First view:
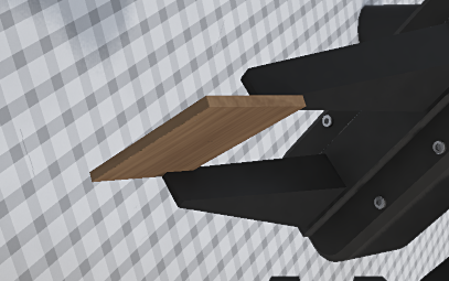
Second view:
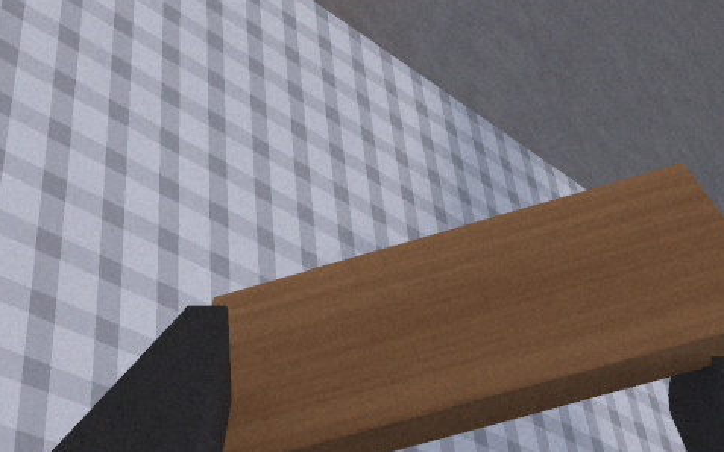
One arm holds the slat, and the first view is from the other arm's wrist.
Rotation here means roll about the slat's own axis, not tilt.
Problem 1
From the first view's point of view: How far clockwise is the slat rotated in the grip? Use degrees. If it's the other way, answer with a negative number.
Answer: 17
